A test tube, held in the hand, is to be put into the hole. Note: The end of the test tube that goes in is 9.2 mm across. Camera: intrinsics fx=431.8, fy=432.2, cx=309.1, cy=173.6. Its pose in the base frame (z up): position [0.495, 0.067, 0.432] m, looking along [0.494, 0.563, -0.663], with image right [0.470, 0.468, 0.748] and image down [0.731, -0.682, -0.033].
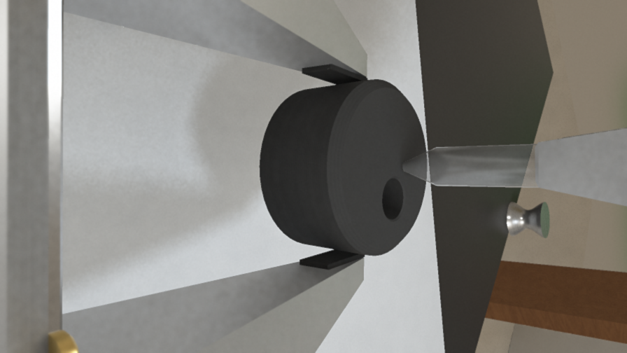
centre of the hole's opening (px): (394, 198)
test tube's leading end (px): (404, 166)
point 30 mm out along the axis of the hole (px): (528, 208)
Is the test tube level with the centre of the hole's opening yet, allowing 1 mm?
yes
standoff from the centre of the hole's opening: 0 mm
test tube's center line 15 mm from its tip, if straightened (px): (463, 167)
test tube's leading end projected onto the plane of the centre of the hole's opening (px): (403, 166)
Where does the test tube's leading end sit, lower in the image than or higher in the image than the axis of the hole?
higher
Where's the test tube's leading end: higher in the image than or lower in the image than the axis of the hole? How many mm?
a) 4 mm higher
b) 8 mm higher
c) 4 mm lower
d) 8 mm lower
b
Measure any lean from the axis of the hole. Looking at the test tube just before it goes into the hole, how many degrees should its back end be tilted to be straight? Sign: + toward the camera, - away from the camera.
+7°
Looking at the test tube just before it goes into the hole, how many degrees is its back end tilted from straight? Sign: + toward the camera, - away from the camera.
-7°
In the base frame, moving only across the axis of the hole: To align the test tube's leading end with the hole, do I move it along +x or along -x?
+x
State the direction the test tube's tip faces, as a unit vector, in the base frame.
[-0.10, -0.06, -0.99]
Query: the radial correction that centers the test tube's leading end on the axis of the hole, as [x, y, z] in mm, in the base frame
[3.0, -8.3, -0.4]
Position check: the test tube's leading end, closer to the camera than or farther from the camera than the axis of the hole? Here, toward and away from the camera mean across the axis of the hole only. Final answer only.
farther
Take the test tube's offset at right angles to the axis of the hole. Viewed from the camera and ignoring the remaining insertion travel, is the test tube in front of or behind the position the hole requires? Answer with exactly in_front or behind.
behind
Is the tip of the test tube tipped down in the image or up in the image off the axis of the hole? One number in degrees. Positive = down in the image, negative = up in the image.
1
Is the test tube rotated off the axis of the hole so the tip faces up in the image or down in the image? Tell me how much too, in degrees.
1° down
